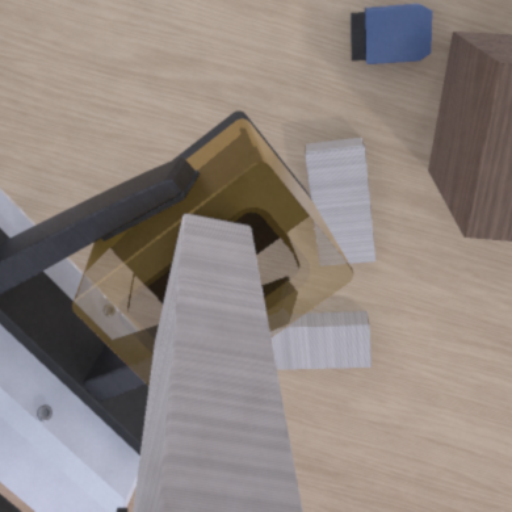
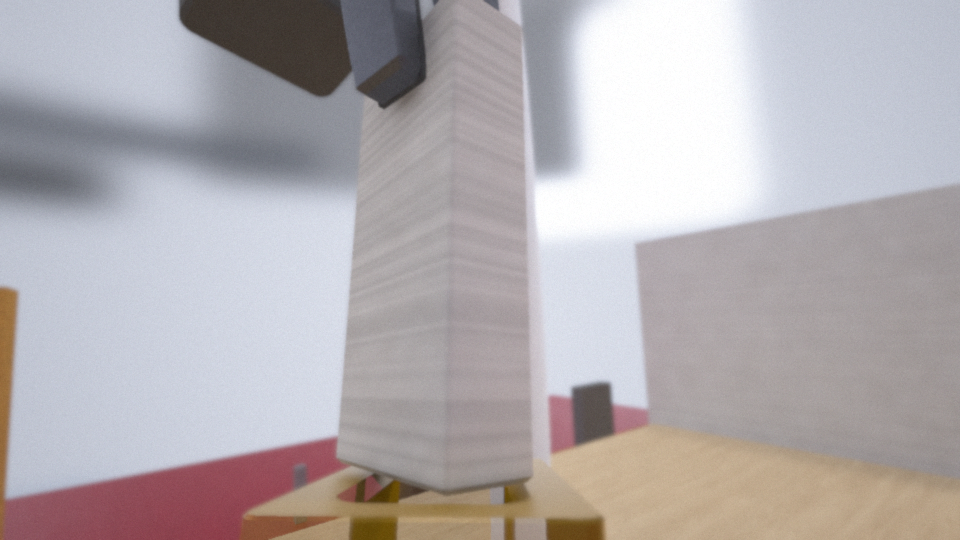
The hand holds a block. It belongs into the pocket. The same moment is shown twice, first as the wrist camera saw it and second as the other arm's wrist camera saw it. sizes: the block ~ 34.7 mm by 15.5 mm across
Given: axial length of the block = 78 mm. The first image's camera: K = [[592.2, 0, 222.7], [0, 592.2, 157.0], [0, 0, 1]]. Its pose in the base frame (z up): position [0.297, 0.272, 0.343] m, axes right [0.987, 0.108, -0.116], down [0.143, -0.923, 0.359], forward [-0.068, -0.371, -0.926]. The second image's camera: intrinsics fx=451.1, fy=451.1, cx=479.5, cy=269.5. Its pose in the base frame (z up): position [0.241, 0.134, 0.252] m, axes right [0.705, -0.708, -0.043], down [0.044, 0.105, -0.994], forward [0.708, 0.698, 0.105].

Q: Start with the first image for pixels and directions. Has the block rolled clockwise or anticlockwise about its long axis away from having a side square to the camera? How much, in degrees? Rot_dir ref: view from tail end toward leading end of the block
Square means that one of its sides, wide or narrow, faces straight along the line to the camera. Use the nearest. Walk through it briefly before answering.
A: Across its leading end, its midline runs from [172, 280] to [230, 291]
Square to the camera, that would run from [171, 285] to [231, 285]
So it's rolled about 12° clockwise
Answer: clockwise, 12°
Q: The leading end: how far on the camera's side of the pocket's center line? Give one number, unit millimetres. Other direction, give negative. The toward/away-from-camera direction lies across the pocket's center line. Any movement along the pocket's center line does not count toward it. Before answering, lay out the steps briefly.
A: The first image: leading end at [201, 285], pocket at [214, 291]
The second image: leading end at [423, 471], pocket at [445, 476]
Let g be the gap along the axis, d the offset away from the first image's camera, and s the offset to the right in the first image
s ≈ -2.8 mm
In the first image it looks -1.6 mm out along the axis: 0.49 g + 0.87 d + 0.02 s = -1.6
In the second image it looks 0.7 mm out along the axis: 0.99 g - 0.08 d + 0.1 s = 0.7
Solving: g = 0.8 mm, d = -2.2 mm
Answer: 2.2
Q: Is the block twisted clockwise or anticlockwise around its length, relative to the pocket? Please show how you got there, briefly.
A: Across its leading end, its midline runs from [172, 280] to [230, 291]
Matched to the pocket, that would run from [182, 265] to [219, 305]
So it's rolled about 39° anticlockwise
Answer: anticlockwise
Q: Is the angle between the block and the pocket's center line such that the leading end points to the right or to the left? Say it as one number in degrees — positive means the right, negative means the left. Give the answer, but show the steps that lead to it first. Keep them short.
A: Leading end at [201, 285]
50 mm back along its center line: [200, 455]
If it were straight, that would be at [210, 449]
The difference has a component of 10.8 px to the left
At about 6.67 px/mm, that's 10.8 / 6.67 = 1.6 mm
Its tail end leans asin(1.6 / 50) = 2° that way, so its leading end points to the right
Answer: 2
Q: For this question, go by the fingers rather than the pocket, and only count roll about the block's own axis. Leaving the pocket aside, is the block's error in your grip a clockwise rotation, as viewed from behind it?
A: Yes
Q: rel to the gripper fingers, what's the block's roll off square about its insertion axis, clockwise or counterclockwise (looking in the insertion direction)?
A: clockwise
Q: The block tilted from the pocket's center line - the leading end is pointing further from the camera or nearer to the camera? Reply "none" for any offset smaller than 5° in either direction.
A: none
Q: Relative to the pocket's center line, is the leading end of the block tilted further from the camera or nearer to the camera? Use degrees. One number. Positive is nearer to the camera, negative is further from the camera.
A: 1
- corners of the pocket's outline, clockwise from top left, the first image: [120, 310], [255, 210], [307, 272], [176, 366]
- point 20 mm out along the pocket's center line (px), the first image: [218, 341]
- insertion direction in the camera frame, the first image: [-0.06, -0.28, 0.96]
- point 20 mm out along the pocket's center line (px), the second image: [448, 350]
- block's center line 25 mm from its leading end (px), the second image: [428, 315]
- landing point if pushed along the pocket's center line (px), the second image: [423, 477]
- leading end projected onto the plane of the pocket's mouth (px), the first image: [201, 284]
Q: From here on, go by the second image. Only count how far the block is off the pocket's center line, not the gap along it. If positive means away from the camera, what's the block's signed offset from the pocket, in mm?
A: -0.7 mm
